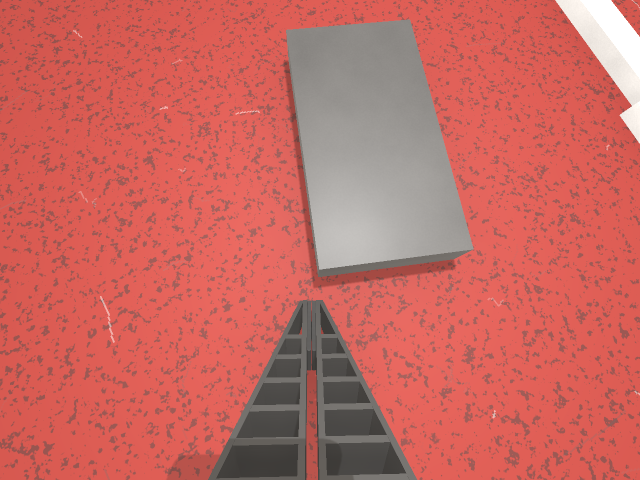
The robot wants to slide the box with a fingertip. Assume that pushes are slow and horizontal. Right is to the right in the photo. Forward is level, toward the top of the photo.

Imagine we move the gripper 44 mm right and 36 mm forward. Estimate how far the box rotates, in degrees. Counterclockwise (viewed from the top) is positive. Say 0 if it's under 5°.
13

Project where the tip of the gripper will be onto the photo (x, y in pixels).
(396, 238)

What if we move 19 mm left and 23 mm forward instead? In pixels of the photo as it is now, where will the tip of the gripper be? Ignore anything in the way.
(273, 263)

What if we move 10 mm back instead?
(311, 332)
